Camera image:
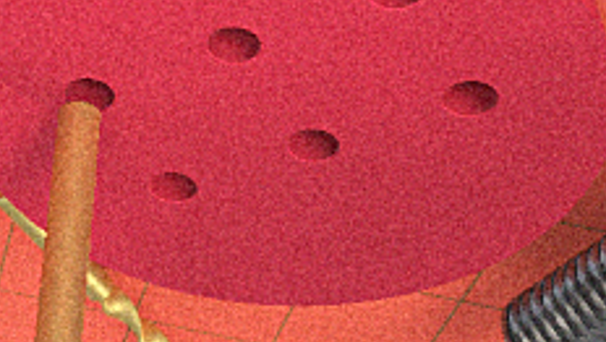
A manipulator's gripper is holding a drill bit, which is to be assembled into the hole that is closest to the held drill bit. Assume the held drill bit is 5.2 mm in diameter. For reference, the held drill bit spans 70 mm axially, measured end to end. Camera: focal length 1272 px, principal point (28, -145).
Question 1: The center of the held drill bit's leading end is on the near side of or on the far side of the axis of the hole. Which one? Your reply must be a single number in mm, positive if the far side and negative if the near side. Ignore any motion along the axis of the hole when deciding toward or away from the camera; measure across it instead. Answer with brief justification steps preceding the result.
Leading end at (79, 109), hole at (89, 96)
Gap along the axis ≈ 0.4 mm
Pushed straight in, it lands at (80, 107)
Its miss has a component of 12.2 px to the far side
Scale that way ≈ 5.29 px/mm
Offset = 12.2 / 5.29 = 2.3 mm
=> +2.3
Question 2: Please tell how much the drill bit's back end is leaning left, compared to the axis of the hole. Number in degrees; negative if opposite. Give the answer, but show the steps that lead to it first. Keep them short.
Leading end at (79, 109)
20 mm back along its center line: (65, 262)
If it were straight, that would be at (61, 248)
The difference has a component of 6.0 px right
At about 8.91 px/mm, that's 6.0 / 8.91 = 0.7 mm
Its back end leans asin(0.7 / 20) = 2° that way, so its leading end points left
=> -2
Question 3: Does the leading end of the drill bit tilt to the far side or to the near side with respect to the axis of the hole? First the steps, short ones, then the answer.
If it were straight, the drill bit would be seen about 50° from end-on
It's seen about 58° from end-on
Its back end leans 58 - 50 = 8° to the far side, so its leading end points to the near side
=> near side
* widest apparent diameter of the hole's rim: 50 px
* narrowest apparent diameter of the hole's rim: 32 px
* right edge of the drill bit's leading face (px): (96, 111)
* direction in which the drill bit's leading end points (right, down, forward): [0.11, -0.73, 0.68]
